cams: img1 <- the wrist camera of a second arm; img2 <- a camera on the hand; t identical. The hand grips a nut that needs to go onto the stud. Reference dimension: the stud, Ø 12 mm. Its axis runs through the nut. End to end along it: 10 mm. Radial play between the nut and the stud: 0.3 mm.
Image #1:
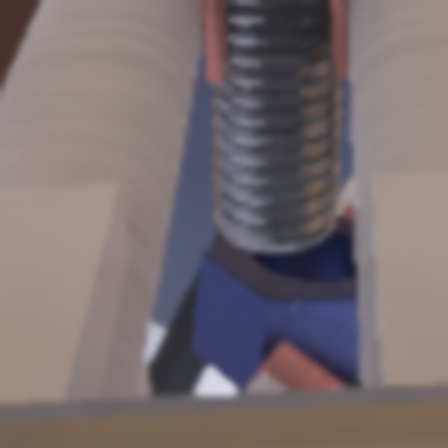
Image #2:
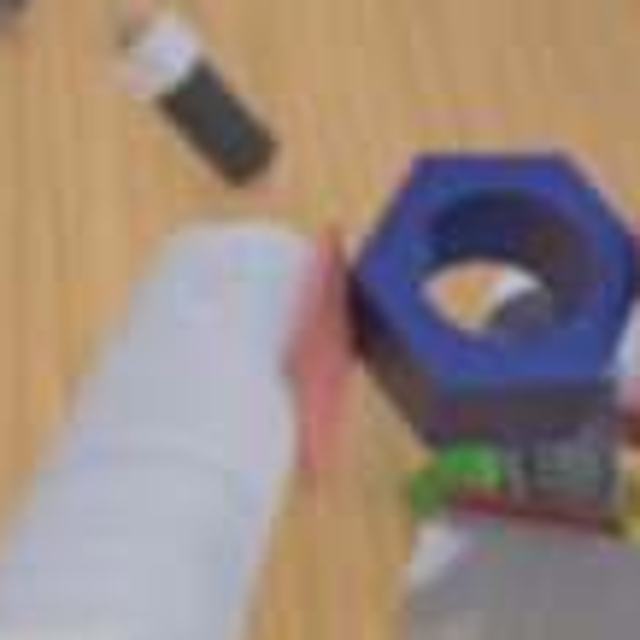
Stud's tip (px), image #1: (276, 217)
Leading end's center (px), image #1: (313, 252)
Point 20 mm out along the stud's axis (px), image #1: (274, 392)
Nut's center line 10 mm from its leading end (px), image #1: (303, 349)
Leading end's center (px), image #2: (487, 334)
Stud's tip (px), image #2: (546, 342)
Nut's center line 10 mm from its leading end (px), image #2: (506, 263)
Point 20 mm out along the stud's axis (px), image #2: (533, 203)
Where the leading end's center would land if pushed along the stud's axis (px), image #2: (493, 372)
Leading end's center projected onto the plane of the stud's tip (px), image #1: (314, 197)
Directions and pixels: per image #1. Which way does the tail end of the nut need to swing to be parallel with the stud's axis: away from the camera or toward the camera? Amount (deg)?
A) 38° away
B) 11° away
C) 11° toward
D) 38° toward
B
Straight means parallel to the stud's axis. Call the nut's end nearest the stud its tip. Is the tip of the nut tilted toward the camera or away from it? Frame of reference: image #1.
away
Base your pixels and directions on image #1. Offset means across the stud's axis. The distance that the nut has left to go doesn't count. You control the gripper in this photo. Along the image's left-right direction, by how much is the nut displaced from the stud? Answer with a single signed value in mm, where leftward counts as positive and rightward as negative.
-4 mm
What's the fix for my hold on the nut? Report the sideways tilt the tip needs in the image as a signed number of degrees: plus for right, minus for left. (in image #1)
-4°
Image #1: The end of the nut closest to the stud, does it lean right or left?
It leans right.
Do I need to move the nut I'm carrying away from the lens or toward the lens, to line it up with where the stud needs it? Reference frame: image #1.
I need to move it toward the lens.
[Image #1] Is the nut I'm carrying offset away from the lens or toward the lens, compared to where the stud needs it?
It's offset away from the lens.
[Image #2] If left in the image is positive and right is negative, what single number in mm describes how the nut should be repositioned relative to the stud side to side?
-4 mm
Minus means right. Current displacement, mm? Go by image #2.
4 mm
